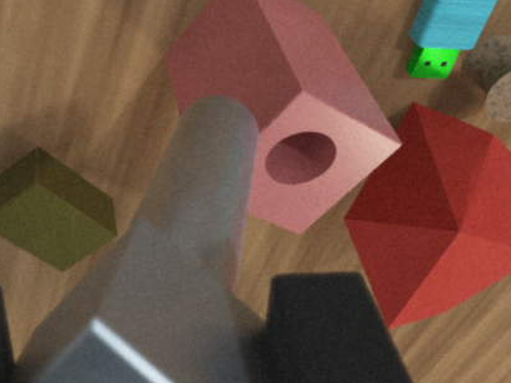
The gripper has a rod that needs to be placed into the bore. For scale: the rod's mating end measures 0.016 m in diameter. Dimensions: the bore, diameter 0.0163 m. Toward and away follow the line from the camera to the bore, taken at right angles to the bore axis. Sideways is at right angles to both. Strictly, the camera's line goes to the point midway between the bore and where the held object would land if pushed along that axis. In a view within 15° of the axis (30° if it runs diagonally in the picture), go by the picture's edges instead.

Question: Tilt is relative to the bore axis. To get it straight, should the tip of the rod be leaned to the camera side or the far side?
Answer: Lean it 27° to the camera side.
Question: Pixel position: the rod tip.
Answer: (218, 133)
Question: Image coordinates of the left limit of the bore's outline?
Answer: (266, 171)
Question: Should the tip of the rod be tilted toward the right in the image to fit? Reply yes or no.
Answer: no
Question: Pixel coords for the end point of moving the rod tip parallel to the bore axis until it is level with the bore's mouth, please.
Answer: (211, 113)
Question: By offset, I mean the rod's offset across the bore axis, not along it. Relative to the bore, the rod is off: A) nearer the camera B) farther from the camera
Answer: A
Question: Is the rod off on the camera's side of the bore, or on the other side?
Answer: the camera's side
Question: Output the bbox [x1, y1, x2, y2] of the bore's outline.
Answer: [265, 131, 336, 184]
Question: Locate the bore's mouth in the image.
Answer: (300, 158)
